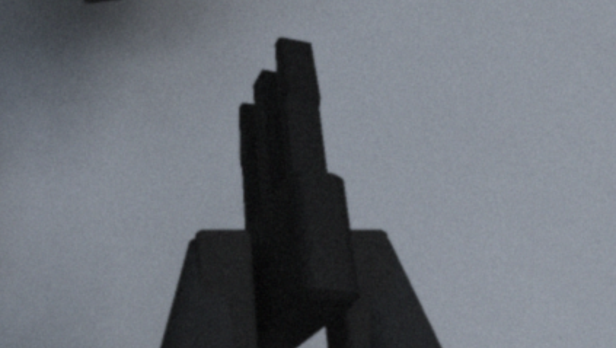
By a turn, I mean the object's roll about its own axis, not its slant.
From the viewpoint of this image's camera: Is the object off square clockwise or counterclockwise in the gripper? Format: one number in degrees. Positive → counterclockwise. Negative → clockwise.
-15
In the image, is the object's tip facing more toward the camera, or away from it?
Away
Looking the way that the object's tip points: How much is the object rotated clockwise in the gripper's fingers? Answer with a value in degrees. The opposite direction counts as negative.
+15
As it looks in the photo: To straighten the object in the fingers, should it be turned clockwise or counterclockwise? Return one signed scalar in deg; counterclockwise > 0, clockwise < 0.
+15
